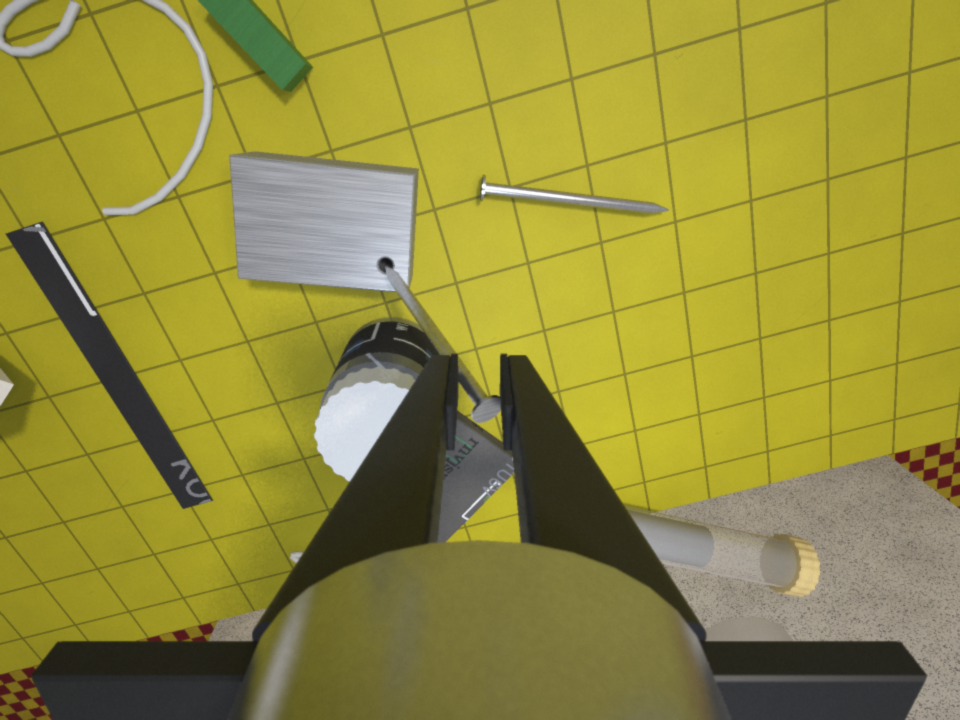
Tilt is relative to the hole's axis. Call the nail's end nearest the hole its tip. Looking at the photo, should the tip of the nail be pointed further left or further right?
It should be pointed further right.
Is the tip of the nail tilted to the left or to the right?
The tip is tilted to the left.
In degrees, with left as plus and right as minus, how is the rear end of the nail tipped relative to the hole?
-26°
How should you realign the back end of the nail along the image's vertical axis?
Tilt it up
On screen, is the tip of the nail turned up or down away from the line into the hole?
up
